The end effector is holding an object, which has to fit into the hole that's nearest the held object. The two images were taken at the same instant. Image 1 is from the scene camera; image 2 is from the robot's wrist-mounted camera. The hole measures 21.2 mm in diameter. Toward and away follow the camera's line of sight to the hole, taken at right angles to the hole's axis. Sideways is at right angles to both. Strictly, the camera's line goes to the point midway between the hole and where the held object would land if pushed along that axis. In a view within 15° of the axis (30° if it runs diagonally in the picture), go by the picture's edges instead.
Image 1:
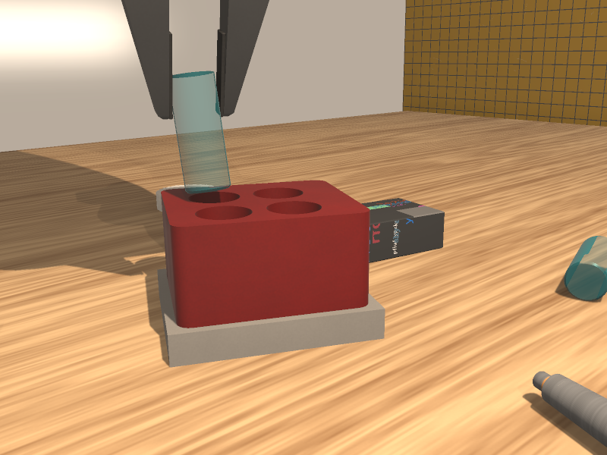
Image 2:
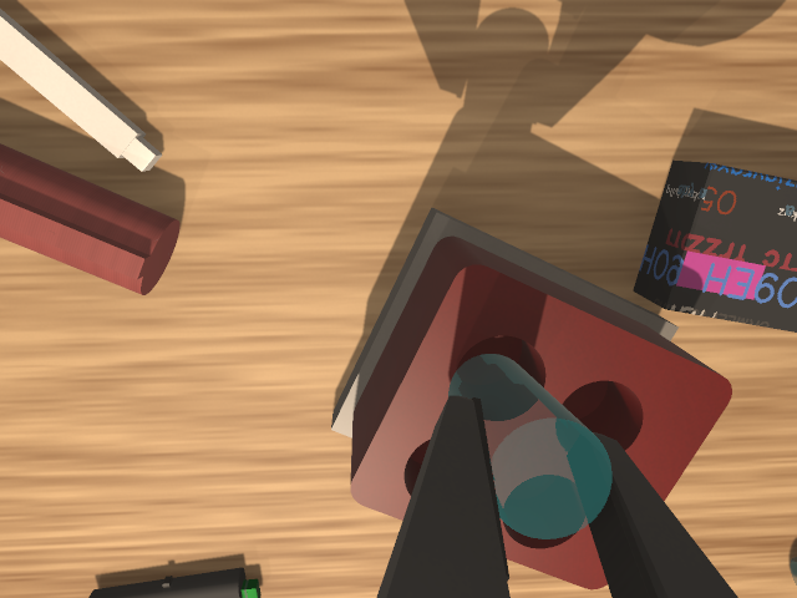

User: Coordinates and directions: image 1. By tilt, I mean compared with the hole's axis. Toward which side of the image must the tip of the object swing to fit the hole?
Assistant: Left
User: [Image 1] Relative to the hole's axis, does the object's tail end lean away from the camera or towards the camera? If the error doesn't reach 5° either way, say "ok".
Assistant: Away
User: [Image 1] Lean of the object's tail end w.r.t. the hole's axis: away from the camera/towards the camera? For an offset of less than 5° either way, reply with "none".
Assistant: Away
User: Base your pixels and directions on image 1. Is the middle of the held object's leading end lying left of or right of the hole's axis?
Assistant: Left
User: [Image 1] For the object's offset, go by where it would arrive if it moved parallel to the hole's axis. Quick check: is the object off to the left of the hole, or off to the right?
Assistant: It's off to the left.
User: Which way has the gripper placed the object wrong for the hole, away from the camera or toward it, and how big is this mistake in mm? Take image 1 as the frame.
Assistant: Toward the camera, 3 mm.
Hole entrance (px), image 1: x=214, y=197
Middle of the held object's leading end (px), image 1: x=208, y=190
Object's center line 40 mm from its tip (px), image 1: x=193, y=90
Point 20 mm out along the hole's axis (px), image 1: x=211, y=148
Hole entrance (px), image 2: x=500, y=379
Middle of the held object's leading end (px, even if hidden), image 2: x=488, y=393
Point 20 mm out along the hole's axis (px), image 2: x=523, y=420
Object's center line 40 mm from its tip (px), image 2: x=538, y=463
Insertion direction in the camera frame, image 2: [-0.06, -0.27, 0.96]
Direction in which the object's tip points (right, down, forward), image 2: [-0.04, -0.11, 0.99]
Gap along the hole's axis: 4 mm
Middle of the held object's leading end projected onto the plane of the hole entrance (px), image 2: x=485, y=386
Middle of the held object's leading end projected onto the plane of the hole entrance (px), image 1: x=209, y=199
